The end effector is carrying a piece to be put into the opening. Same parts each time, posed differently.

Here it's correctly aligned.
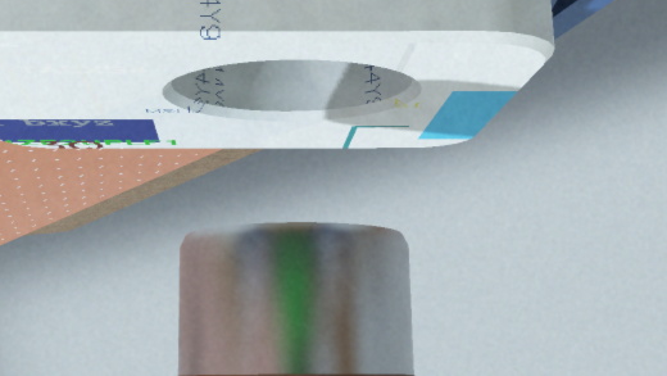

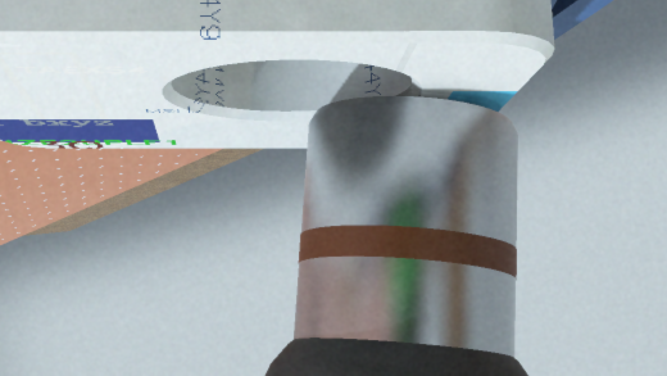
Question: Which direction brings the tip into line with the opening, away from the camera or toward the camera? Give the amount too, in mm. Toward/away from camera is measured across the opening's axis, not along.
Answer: 7.3 mm toward
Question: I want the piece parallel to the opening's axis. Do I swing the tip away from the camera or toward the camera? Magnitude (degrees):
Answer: 1.6 deg toward
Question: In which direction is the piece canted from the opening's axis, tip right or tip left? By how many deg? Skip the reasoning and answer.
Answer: 5.0 deg right
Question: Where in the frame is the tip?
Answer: (412, 122)
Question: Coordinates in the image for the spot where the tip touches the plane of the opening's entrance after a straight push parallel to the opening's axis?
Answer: (412, 111)

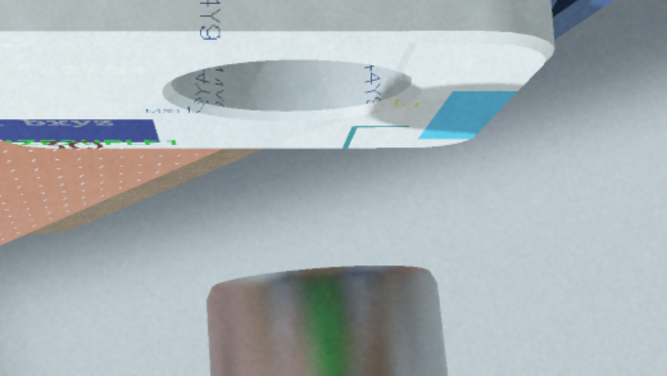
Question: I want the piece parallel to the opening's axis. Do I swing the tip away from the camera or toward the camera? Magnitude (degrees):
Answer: 1.5 deg toward
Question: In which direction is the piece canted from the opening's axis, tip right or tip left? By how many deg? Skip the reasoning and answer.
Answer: 3.7 deg left
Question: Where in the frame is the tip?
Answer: (320, 281)
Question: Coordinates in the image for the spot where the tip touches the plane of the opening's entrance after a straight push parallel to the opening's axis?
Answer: (316, 93)

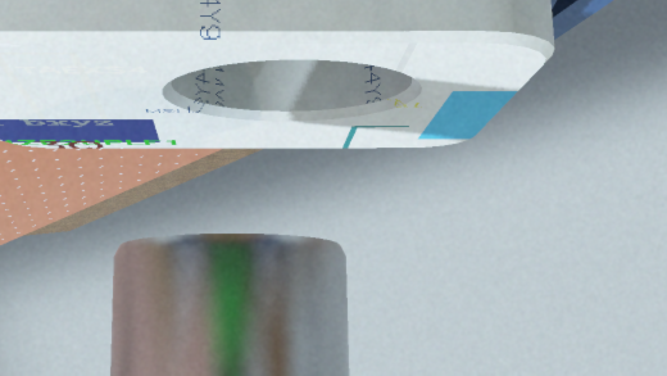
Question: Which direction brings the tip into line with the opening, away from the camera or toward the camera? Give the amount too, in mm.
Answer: 1.3 mm away
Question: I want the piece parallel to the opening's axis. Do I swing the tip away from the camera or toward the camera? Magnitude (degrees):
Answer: 0.0 deg
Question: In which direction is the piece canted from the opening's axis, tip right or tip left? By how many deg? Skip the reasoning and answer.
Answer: 0.0 deg
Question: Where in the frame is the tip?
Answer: (230, 246)
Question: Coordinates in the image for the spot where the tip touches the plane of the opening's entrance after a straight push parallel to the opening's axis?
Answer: (230, 89)

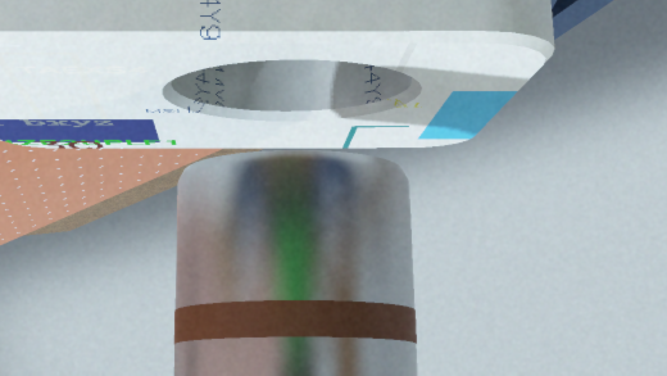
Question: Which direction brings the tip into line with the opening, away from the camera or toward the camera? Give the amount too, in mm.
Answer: 2.3 mm away
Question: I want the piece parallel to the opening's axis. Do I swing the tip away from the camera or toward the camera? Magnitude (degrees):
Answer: 1.4 deg toward
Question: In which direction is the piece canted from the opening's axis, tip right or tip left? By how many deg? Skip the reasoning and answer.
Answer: 0.2 deg right
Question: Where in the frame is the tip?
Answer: (292, 173)
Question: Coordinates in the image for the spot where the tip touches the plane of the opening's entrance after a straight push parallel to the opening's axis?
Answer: (291, 86)

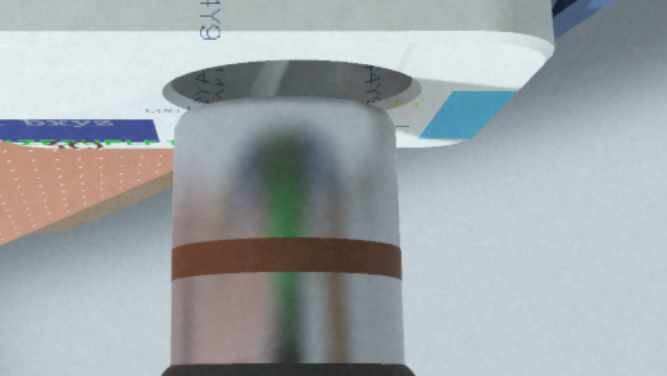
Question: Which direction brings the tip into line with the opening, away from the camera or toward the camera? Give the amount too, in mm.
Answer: 0.3 mm toward
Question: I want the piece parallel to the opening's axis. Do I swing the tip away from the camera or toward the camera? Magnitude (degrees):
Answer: 0.0 deg
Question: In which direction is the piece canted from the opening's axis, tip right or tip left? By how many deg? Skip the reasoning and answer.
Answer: 0.0 deg
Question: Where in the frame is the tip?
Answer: (284, 120)
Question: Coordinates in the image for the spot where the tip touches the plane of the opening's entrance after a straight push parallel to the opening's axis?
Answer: (283, 94)

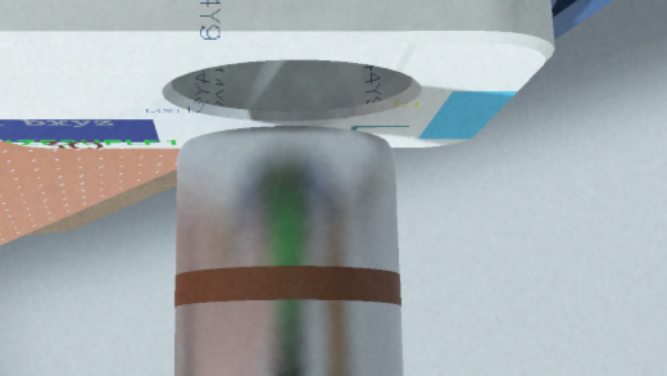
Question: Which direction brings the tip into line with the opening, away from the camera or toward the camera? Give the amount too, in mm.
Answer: 2.4 mm toward
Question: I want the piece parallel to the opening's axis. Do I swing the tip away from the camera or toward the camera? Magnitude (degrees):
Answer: 0.0 deg
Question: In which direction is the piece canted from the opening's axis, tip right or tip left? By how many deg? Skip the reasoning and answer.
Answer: 0.0 deg
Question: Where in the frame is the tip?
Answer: (285, 147)
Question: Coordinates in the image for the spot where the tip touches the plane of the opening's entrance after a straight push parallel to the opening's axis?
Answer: (284, 100)

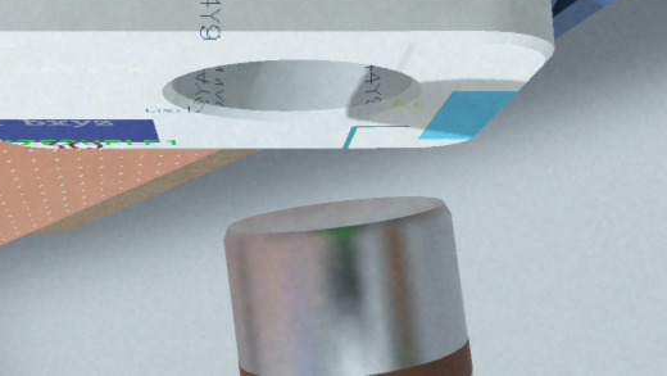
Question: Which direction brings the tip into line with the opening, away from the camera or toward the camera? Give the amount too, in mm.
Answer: 0.5 mm away
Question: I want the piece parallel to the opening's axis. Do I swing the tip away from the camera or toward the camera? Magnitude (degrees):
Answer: 14.5 deg away
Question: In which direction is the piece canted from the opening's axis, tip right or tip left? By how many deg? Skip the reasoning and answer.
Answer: 6.3 deg left
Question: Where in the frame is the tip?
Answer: (335, 213)
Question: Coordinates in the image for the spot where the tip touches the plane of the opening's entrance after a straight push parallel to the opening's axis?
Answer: (332, 91)
